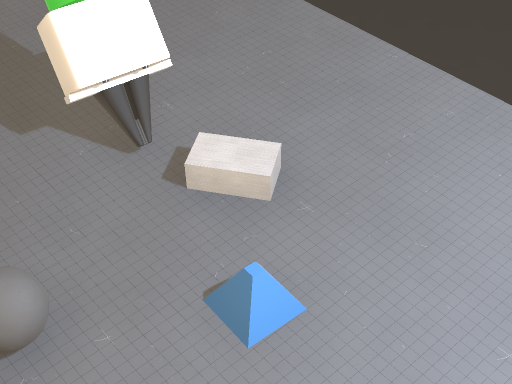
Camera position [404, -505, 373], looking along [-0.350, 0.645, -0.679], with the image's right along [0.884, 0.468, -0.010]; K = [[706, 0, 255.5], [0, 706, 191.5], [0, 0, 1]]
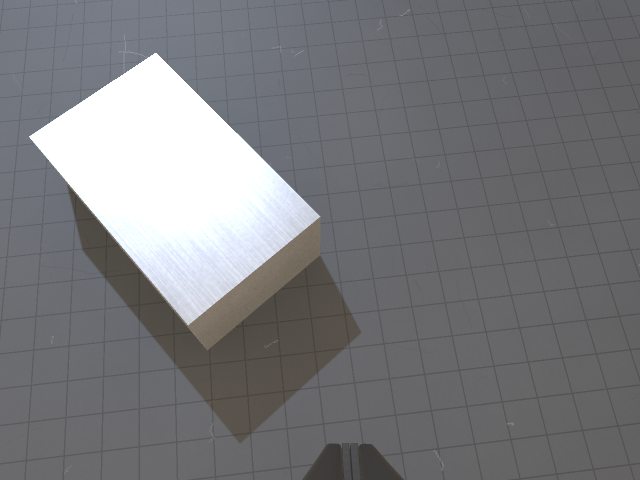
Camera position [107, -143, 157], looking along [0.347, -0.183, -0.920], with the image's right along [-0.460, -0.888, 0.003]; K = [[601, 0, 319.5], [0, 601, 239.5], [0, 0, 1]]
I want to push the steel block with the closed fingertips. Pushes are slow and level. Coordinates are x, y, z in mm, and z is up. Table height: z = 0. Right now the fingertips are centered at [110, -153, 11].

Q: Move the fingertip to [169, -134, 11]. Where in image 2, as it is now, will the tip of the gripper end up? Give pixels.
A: [175, 280]

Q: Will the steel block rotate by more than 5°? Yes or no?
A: Yes

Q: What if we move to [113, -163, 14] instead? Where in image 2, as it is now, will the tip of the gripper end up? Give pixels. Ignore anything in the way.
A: [383, 425]
